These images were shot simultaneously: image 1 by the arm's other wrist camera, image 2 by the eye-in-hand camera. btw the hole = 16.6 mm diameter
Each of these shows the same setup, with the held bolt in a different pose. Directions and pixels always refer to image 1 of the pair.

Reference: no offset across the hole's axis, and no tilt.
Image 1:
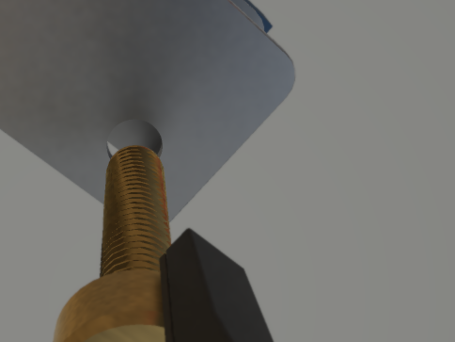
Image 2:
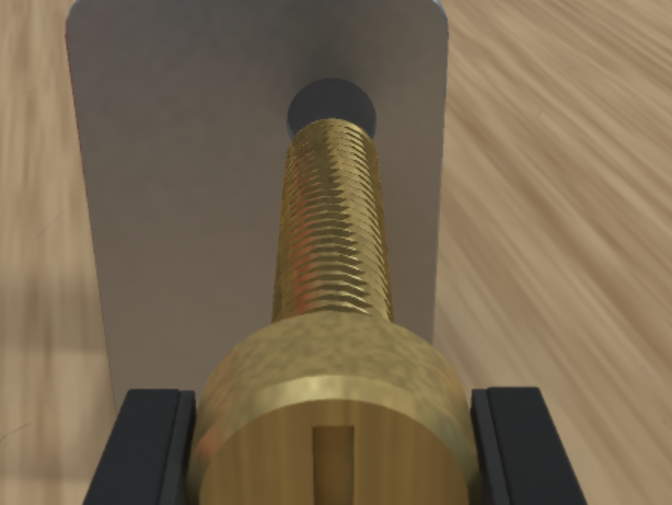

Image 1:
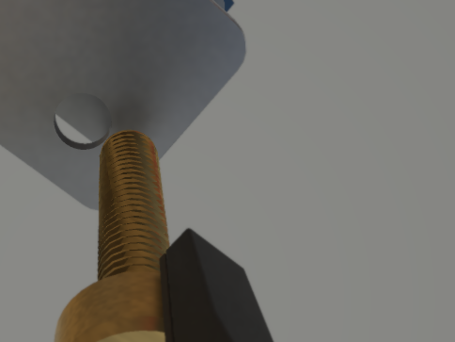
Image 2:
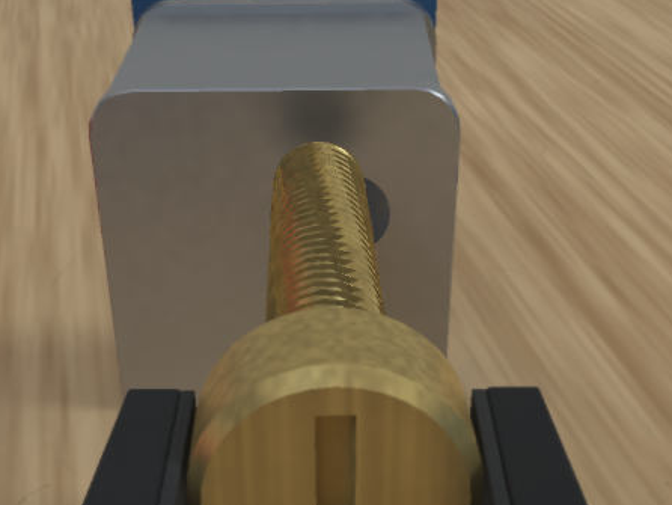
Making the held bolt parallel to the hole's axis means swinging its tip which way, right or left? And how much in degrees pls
2 degrees right

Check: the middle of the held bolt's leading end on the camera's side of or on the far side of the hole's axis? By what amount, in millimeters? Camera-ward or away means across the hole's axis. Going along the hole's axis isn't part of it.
3 mm to the far side

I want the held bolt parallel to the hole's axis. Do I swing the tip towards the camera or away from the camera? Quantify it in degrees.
3 degrees away

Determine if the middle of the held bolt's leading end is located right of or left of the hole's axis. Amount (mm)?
14 mm right

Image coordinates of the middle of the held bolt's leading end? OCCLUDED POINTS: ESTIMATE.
(128, 156)

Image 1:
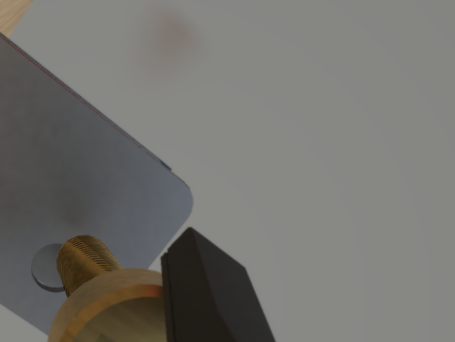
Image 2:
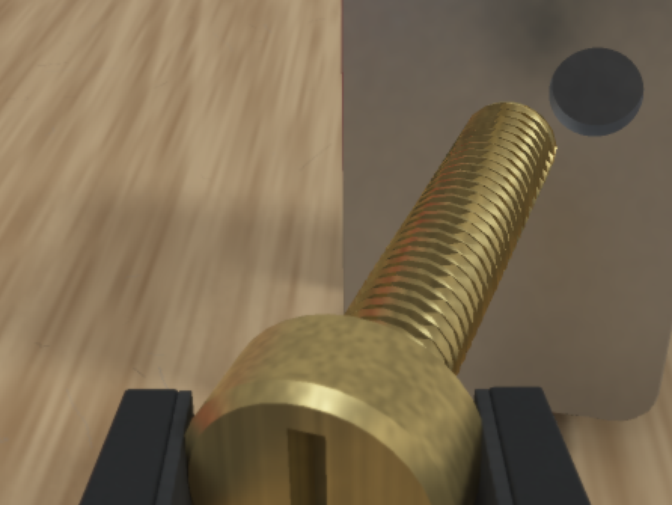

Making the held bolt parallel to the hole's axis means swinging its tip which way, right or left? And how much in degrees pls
3 degrees right

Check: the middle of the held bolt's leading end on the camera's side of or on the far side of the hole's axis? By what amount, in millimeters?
9 mm to the camera's side

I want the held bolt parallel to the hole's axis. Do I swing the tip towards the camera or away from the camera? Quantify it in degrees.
4 degrees towards

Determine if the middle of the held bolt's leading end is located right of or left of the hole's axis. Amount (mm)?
8 mm right

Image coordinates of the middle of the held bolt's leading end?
(83, 261)

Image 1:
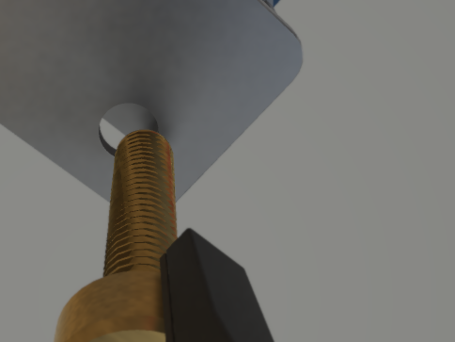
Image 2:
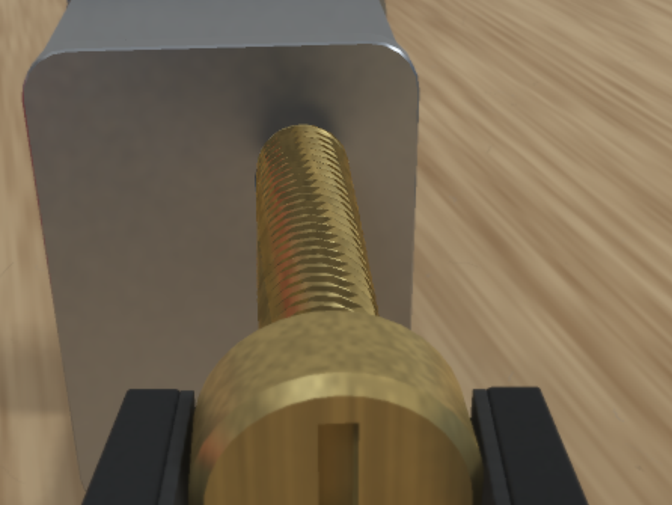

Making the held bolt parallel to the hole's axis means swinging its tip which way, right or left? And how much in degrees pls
0 degrees

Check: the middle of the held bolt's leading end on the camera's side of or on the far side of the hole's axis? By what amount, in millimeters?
3 mm to the far side

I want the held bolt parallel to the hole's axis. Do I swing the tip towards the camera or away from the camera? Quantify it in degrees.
0 degrees

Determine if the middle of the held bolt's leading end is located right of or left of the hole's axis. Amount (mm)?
4 mm right

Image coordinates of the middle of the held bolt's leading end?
(144, 155)

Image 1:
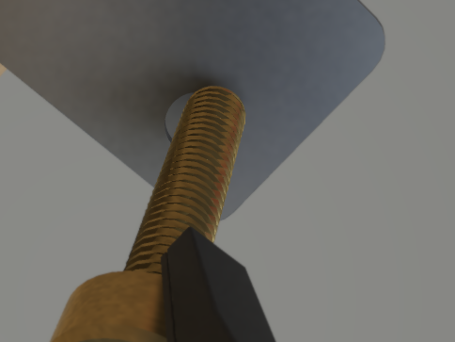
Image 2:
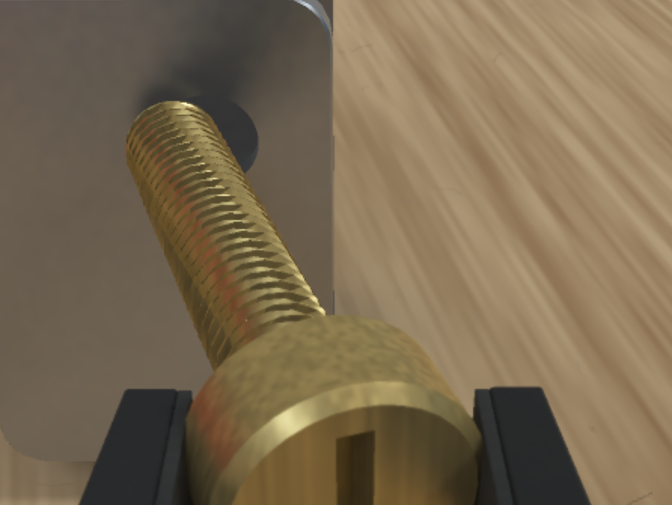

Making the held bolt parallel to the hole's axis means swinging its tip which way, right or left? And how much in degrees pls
12 degrees left

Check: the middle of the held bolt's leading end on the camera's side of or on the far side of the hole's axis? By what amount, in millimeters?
3 mm to the camera's side

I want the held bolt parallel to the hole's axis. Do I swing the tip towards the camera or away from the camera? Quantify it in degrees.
14 degrees away

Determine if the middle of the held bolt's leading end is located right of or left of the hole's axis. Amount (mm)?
5 mm right

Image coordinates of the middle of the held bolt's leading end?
(215, 112)
